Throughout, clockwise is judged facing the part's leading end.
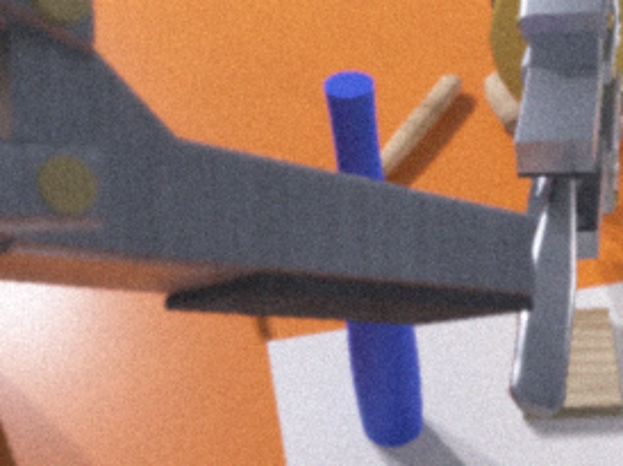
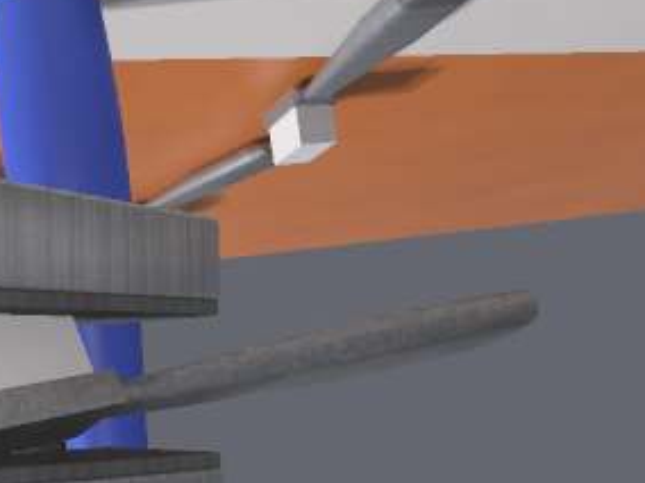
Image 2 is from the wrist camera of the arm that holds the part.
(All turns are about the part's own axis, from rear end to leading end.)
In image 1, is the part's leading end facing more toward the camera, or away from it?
Toward

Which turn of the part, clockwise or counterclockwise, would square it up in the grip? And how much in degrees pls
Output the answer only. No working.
Counterclockwise, 22°
